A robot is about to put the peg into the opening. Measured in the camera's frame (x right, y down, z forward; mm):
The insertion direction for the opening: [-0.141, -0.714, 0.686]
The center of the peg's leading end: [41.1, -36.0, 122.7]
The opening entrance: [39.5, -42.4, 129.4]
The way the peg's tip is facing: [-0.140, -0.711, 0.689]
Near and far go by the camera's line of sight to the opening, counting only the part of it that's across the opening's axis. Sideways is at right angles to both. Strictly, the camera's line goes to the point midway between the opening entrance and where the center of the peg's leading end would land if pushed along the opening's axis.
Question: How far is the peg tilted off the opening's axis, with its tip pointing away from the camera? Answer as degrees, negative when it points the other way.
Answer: 0

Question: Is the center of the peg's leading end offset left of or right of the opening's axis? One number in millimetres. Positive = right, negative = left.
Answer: 0.4

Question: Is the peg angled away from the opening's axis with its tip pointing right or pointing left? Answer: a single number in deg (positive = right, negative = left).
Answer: 0
